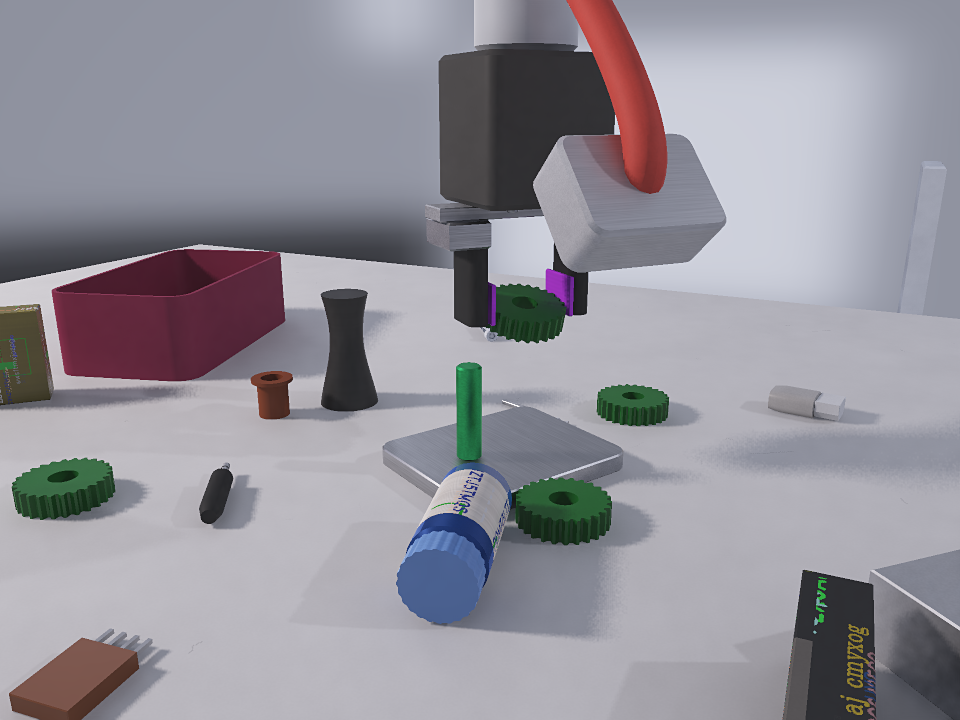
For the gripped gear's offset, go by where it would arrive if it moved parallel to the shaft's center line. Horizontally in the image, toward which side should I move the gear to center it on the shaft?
The left.

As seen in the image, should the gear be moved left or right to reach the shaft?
Left

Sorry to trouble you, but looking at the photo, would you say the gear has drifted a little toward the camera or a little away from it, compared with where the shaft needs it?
away

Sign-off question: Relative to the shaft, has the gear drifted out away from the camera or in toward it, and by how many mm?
Out away from the camera, 28 mm

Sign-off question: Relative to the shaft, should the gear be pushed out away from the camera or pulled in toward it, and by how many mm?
In toward the camera, 28 mm

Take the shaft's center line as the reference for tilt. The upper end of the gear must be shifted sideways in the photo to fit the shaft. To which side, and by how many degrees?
Left, 7°

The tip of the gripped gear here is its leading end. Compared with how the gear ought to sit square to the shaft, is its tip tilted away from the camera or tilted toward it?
Away from the camera

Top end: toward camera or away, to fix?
away

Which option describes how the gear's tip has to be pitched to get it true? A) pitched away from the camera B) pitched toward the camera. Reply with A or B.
B
